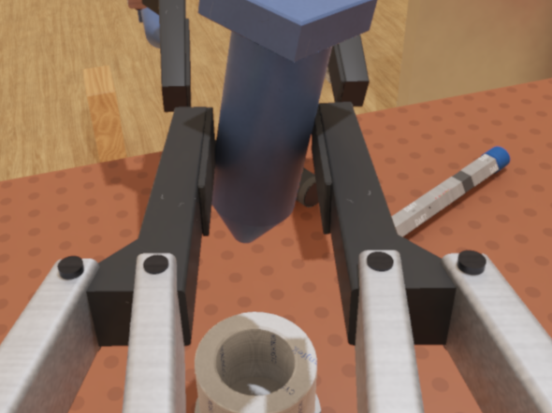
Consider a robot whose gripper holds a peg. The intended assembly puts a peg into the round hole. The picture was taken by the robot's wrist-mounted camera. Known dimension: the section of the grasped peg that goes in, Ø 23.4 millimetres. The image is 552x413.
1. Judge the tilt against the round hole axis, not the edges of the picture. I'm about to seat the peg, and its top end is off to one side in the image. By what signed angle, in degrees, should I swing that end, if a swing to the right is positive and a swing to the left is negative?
-10°

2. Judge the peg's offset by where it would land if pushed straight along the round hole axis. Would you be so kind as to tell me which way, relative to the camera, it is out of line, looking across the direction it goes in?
Away from the camera

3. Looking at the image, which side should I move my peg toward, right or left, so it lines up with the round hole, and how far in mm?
Right, 2 mm

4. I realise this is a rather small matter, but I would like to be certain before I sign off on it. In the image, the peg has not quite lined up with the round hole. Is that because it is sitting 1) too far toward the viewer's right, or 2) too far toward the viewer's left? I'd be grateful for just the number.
2
